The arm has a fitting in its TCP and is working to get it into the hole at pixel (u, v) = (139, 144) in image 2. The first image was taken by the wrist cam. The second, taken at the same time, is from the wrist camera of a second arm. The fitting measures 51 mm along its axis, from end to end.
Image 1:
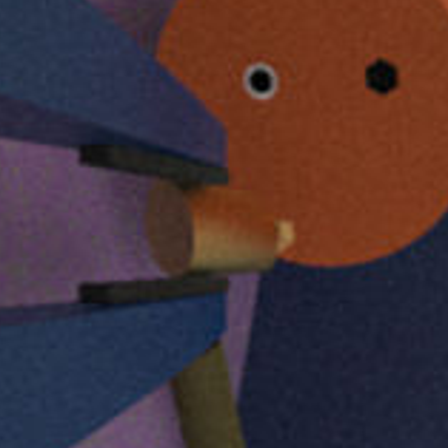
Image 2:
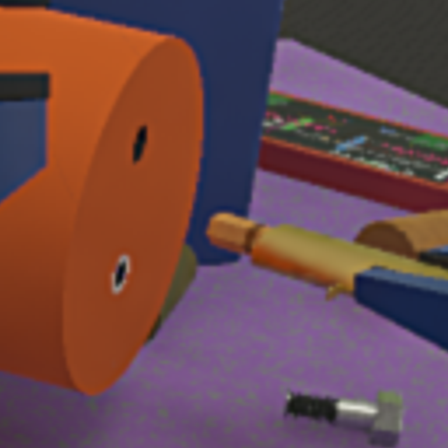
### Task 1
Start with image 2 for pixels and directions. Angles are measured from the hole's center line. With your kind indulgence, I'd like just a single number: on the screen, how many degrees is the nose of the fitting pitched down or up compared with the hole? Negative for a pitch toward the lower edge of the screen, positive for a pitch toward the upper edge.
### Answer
+2°

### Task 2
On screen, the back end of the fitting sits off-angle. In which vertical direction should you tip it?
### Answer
Up

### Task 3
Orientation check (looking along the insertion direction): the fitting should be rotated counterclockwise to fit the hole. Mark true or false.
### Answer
False

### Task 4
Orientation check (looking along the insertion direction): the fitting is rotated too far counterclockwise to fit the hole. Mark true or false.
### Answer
True

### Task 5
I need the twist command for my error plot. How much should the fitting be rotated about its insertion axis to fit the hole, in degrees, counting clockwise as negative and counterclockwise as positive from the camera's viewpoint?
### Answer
-10°

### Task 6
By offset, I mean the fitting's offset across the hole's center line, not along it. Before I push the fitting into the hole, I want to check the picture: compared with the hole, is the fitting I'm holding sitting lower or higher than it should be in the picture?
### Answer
lower

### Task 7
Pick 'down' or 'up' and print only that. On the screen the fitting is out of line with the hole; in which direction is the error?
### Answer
down

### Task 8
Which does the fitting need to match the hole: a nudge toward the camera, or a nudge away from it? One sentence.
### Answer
It needs a nudge toward the camera.

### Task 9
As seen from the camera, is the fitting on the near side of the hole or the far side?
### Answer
far

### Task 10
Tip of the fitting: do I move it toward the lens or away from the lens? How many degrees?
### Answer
Toward the lens, 20°
